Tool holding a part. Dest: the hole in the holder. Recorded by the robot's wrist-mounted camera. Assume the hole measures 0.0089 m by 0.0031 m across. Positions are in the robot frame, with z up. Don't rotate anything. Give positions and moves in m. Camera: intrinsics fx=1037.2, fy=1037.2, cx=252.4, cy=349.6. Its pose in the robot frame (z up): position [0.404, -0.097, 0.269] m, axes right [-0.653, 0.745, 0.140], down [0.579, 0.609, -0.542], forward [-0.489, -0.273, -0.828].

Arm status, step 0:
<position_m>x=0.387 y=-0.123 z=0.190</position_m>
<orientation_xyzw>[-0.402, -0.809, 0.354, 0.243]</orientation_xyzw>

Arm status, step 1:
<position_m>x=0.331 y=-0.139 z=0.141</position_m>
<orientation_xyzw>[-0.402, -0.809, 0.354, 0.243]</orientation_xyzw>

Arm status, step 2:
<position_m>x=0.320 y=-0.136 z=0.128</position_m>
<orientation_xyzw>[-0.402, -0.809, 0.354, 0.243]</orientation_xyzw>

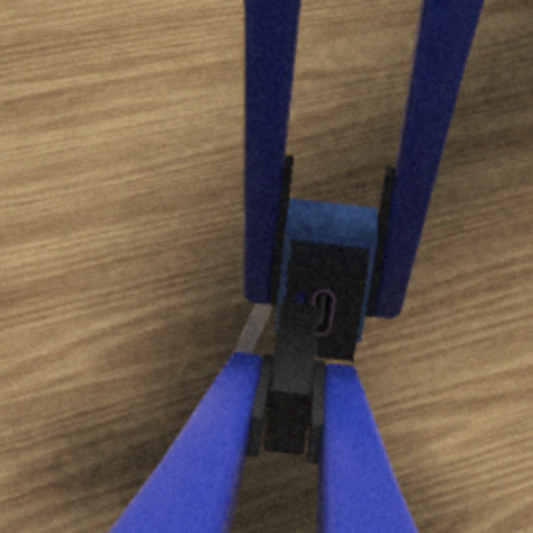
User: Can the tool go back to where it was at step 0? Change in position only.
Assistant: x=0.067 y=0.013 z=0.062
